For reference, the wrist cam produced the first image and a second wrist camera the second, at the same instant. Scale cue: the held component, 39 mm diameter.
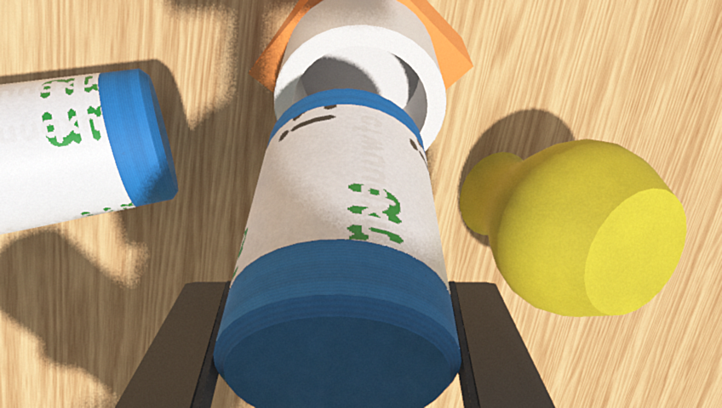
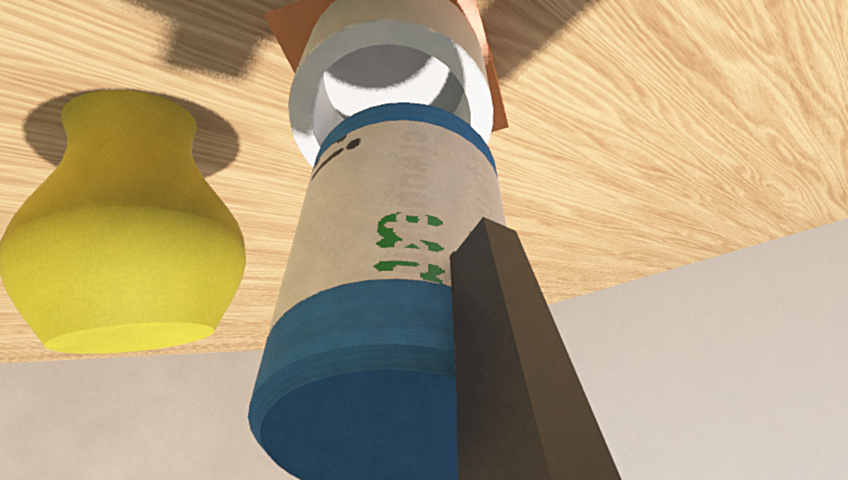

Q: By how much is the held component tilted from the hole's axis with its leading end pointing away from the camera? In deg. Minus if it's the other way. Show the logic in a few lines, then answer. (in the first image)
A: If it were straight, the held component would be seen about 36° from end-on
It's seen about 36° from end-on
Its tail end leans 36 - 36 = 0°
Answer: 0
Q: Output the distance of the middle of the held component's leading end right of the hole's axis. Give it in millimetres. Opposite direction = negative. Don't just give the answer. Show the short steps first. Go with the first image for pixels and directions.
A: Leading end at (346, 154), hole at (360, 111)
Gap along the axis ≈ 26.5 mm
Pushed straight in, it lands at (348, 101)
Its miss has a component of 11.6 px left
Scale that way ≈ 3.34 px/mm
Offset = 11.6 / 3.34 = 3.5 mm
Answer: -3.5
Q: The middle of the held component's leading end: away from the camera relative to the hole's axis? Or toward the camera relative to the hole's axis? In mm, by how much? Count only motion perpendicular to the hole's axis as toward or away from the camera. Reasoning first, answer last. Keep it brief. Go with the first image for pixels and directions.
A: The first image: leading end at (346, 154), hole at (360, 111)
The second image: leading end at (405, 179), hole at (390, 123)
Let g be the gap along the axis, d the offset away from the first image's camera, and s the offset to the right in the first image
s ≈ -3.5 mm
In the first image it looks 10.7 mm out along the axis: 0.51 g + 0.86 d + 0.02 s = 10.7
In the second image it looks 11.6 mm out along the axis: 0.5 g - 0.34 d + 0.8 s = 11.6
Solving: g = 26.6 mm, d = -3.2 mm
Answer: Toward, 3.2 mm
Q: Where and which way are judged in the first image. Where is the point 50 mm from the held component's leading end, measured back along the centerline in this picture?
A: (339, 324)
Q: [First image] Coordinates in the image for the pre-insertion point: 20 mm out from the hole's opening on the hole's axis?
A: (359, 149)
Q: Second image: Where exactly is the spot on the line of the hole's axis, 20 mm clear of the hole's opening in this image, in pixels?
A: (386, 168)
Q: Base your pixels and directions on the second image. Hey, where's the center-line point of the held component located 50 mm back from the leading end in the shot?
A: (397, 380)
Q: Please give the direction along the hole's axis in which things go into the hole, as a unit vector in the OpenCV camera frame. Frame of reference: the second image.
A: [0.00, -0.67, 0.74]
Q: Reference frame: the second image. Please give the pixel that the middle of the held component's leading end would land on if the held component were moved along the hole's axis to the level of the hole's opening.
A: (408, 118)
